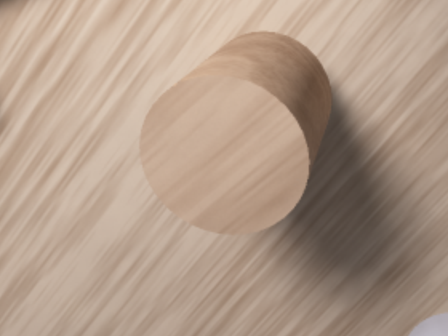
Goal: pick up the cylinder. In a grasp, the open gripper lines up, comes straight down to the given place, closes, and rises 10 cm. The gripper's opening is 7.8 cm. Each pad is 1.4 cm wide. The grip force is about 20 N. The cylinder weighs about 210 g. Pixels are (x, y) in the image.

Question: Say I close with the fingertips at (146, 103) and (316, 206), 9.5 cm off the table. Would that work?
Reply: Yes
